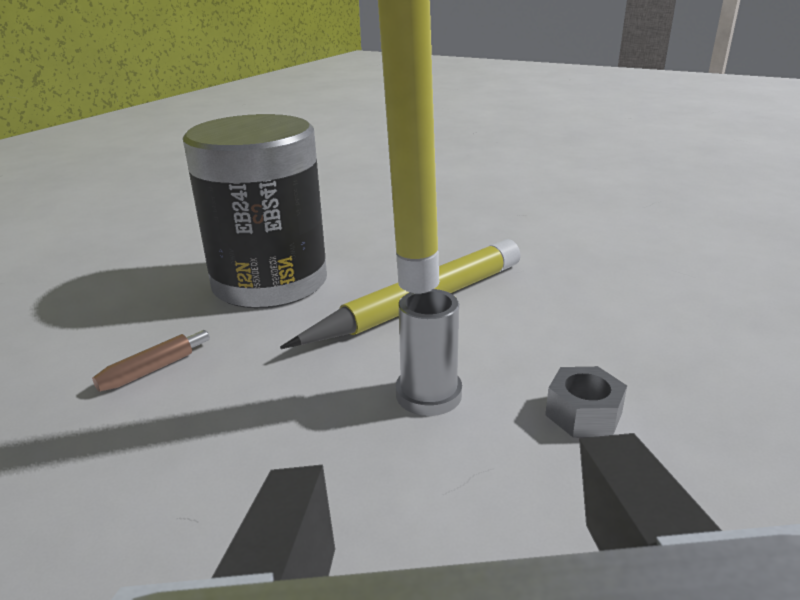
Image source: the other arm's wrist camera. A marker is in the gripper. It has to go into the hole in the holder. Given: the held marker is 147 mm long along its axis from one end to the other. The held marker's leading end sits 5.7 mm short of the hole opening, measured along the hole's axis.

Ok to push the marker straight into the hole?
Not yet. Tilt the marker's rear end 2° right and 2° to the far side, pivoting on its leading end. Move the marker 4 mm right and 4 mm to the near side. Then push it straight in.
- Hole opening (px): (428, 302)
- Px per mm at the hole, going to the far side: 1.3
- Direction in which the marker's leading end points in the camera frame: [0.06, 0.85, 0.52]
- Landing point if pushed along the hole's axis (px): (419, 297)
